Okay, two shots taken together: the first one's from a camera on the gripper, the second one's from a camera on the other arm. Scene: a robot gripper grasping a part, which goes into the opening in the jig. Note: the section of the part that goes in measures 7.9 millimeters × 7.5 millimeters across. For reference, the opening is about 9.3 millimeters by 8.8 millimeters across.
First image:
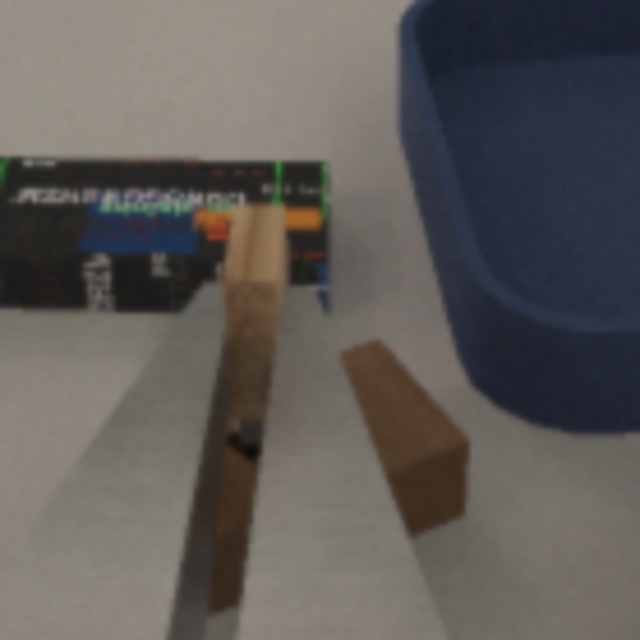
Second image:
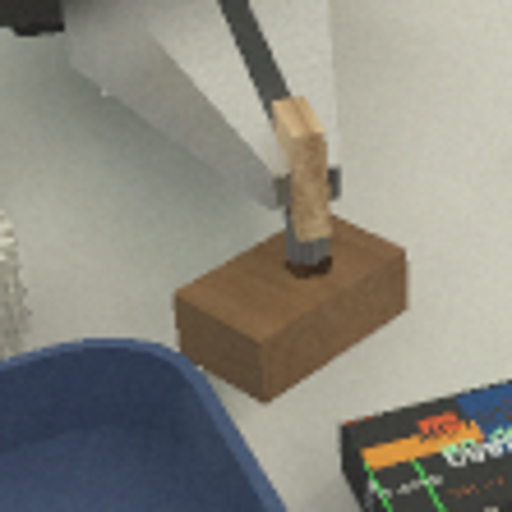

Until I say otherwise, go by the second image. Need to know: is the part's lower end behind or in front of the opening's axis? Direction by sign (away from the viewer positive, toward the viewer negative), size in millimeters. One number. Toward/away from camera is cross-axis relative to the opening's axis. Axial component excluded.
0
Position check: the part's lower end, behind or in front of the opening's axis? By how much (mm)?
0 mm
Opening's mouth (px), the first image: (263, 438)
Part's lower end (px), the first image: (264, 426)
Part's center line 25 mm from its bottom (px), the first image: (256, 262)
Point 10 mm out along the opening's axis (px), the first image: (260, 377)
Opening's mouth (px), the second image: (309, 264)
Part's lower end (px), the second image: (307, 253)
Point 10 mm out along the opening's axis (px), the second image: (306, 217)
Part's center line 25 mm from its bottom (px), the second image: (299, 131)
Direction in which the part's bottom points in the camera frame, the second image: [0.01, 0.86, 0.51]
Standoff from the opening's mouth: 2 mm
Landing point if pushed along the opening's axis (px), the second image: (308, 264)
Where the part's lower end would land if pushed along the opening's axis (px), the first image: (264, 439)
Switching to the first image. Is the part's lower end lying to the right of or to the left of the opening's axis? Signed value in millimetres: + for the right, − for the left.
0
